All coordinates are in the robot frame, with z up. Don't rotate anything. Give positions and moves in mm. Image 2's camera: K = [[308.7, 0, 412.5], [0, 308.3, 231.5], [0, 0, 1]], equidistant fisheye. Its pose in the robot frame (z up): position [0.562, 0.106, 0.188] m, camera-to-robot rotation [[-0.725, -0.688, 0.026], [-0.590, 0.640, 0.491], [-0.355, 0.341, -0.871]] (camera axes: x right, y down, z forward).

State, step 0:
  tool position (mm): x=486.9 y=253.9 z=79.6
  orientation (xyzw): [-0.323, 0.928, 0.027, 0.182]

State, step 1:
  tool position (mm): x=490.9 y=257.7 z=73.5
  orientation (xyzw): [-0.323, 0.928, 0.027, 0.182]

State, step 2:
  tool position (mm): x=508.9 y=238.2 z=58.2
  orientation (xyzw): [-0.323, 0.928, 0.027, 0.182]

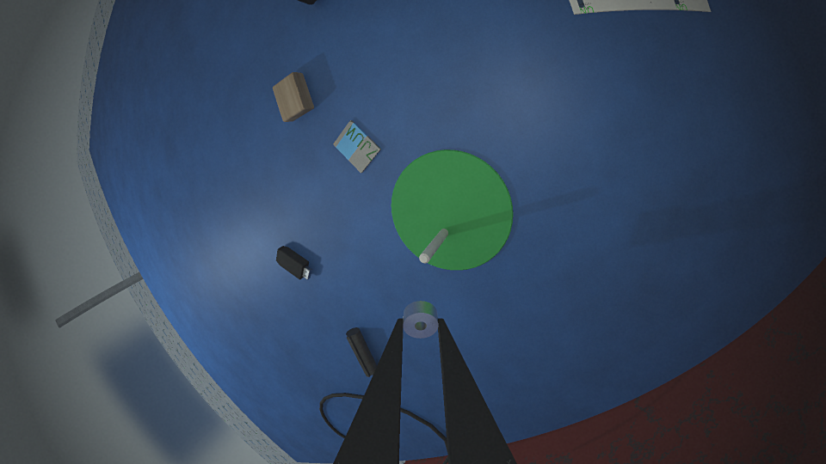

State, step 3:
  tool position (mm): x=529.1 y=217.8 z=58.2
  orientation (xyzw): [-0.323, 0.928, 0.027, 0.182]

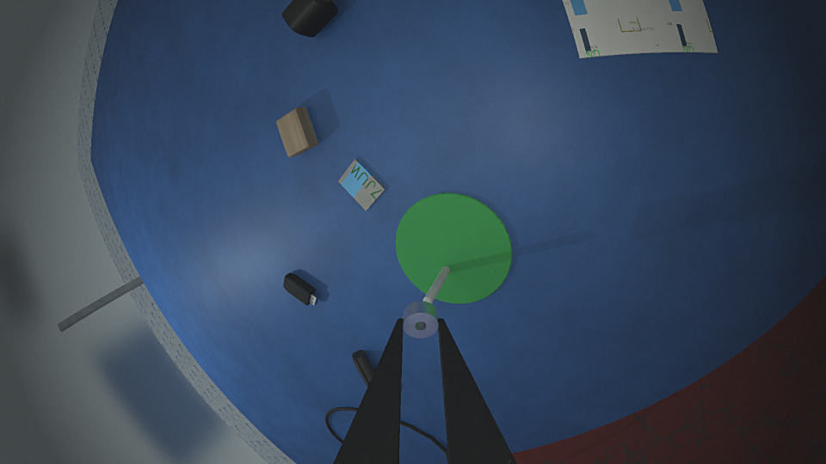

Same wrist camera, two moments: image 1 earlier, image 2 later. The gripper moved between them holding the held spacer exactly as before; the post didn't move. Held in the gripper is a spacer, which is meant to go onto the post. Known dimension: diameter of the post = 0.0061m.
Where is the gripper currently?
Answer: x=529.1 y=217.8 z=58.2

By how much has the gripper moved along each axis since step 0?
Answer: x=42.2 y=-36.1 z=-21.4

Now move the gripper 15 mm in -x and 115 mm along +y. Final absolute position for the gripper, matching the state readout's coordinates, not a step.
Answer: x=514.1 y=332.8 z=58.2

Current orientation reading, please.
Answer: [-0.323, 0.928, 0.027, 0.182]
